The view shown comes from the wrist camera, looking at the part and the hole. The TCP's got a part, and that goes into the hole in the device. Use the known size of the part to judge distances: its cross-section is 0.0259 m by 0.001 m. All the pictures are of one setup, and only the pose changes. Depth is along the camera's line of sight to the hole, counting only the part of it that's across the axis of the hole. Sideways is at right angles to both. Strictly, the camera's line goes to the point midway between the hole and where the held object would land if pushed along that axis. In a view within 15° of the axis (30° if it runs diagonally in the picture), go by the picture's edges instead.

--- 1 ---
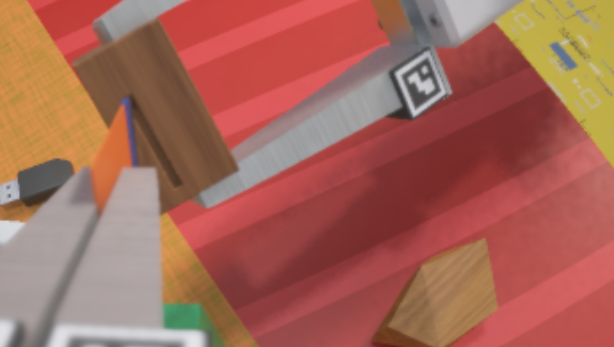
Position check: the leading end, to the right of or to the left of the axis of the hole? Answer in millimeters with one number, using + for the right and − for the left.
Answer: -6
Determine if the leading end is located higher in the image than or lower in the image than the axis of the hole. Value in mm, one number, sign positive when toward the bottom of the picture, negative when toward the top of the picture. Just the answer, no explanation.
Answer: -1
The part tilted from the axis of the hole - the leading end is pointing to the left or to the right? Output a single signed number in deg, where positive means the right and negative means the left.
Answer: 12
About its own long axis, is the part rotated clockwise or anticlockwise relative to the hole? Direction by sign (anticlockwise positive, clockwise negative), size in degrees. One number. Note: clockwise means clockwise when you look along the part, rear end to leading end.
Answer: -22
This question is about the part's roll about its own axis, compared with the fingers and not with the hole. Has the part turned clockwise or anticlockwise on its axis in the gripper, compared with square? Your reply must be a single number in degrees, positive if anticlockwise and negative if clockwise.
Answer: 7
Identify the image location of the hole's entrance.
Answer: (153, 142)
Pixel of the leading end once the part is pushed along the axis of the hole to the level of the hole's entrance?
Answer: (131, 140)
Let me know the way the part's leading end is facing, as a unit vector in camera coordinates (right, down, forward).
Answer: [0.00, -0.36, 0.93]

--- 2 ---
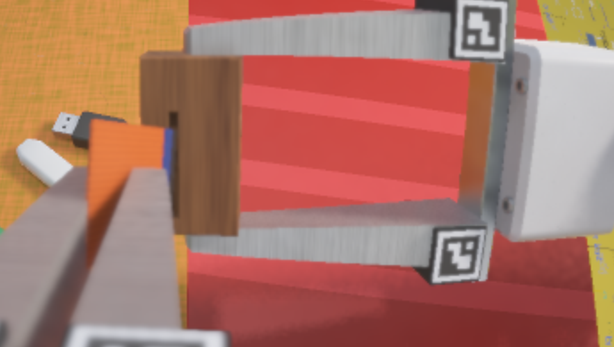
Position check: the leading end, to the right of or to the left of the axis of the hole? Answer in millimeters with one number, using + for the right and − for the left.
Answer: 1
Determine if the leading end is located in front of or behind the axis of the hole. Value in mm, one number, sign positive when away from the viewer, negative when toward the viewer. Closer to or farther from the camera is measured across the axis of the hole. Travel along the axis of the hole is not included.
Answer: 3
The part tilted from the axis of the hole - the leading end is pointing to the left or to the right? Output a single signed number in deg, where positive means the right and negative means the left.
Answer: 14
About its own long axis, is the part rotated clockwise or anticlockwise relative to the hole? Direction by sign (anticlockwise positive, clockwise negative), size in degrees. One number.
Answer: -2
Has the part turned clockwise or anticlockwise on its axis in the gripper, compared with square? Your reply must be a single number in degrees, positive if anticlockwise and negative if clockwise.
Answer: -2
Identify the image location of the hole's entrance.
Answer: (173, 166)
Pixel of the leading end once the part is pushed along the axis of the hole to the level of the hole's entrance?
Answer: (173, 178)
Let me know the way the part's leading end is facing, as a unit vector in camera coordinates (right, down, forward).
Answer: [0.22, -0.03, 0.97]

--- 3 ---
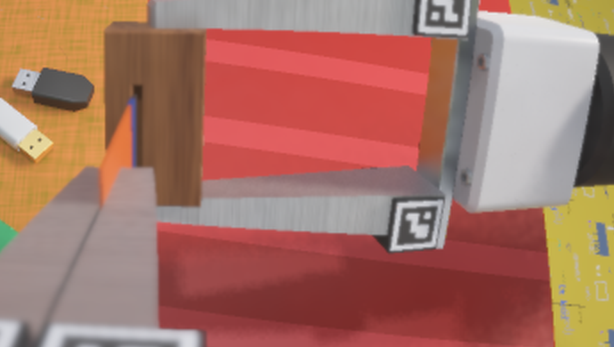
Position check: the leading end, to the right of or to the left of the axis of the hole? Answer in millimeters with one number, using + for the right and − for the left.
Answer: 0
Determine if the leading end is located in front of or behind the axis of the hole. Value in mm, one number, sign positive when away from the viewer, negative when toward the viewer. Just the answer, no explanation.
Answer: 0
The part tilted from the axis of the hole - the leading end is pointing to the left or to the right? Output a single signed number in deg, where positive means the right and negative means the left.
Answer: 0
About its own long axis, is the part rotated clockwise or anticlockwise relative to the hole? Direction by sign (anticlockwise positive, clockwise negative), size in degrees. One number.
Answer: 0
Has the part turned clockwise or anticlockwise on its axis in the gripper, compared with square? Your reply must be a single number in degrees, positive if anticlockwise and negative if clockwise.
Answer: 0
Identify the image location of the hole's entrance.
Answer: (137, 139)
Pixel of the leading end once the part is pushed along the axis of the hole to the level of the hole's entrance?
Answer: (137, 139)
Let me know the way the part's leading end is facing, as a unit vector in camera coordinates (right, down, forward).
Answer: [0.00, -0.36, 0.93]
